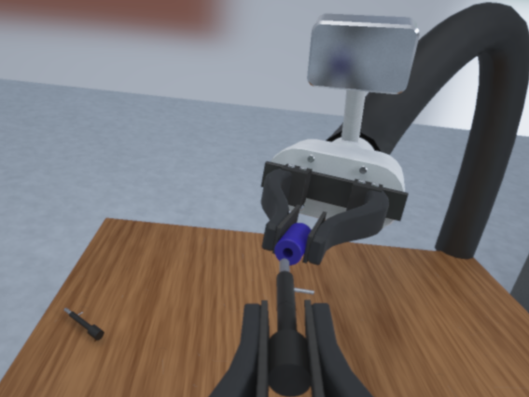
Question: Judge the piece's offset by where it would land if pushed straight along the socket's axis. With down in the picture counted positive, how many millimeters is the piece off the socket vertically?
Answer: 0.7 mm
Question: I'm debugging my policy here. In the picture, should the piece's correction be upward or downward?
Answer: Upward
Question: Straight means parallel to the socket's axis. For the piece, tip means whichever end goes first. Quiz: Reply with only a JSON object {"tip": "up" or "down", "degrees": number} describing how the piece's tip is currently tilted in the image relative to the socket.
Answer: {"tip": "up", "degrees": 8}
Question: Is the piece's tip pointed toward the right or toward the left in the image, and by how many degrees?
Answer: Toward the left, 16°
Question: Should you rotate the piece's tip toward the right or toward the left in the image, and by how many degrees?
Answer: Toward the right, 16°
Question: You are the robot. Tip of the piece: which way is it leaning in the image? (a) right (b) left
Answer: b
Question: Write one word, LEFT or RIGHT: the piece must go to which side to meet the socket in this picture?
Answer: LEFT
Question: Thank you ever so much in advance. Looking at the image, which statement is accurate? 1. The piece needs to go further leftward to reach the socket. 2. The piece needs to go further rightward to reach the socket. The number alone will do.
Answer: 1
